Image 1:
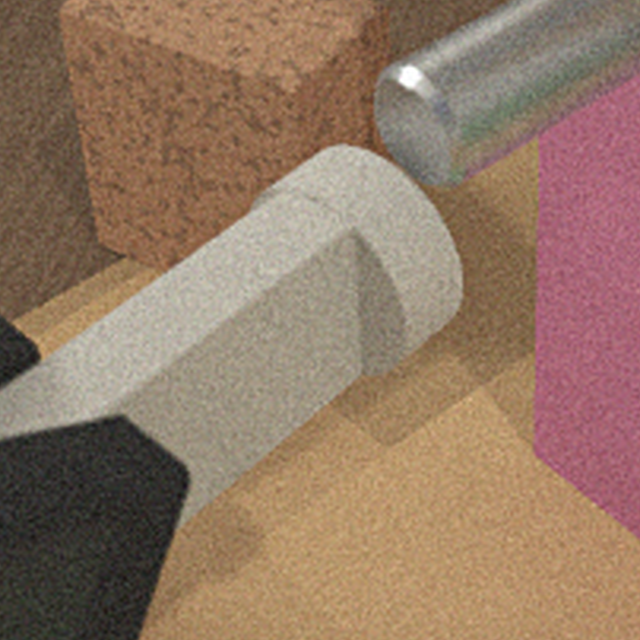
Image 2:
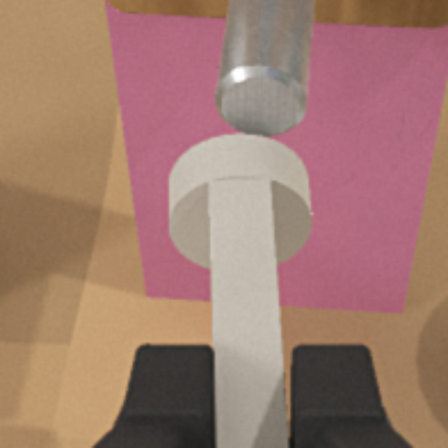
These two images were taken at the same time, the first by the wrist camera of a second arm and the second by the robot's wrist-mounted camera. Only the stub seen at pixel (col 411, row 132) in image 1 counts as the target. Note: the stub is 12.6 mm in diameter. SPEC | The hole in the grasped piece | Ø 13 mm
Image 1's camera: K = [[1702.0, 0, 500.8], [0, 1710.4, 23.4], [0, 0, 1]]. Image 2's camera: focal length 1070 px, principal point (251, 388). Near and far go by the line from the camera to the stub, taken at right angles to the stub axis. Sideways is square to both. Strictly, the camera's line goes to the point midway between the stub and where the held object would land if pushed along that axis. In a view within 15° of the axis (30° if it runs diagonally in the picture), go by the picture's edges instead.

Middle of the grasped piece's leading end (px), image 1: (384, 236)
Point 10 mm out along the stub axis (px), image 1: (326, 182)
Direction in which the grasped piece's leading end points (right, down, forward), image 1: [0.63, -0.44, 0.64]
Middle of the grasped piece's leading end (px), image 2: (238, 184)
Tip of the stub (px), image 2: (260, 107)
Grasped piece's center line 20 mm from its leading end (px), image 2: (243, 292)
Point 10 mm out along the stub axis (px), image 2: (254, 160)
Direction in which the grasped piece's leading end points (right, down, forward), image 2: [-0.04, -0.84, 0.55]
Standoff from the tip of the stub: 1.4 mm
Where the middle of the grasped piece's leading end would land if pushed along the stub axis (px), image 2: (239, 177)
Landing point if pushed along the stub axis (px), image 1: (394, 230)

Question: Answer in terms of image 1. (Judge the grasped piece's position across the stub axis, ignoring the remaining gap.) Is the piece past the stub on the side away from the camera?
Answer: Yes

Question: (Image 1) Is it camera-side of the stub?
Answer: No.

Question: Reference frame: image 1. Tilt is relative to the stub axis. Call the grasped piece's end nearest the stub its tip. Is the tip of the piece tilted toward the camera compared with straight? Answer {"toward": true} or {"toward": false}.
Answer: {"toward": false}

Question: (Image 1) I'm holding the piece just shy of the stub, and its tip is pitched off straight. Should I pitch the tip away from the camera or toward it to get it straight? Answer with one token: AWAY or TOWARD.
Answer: TOWARD

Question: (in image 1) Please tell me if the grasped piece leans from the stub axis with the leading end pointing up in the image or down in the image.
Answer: Up

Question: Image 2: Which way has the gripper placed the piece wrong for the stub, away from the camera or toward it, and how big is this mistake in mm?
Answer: Away from the camera, 13.9 mm.
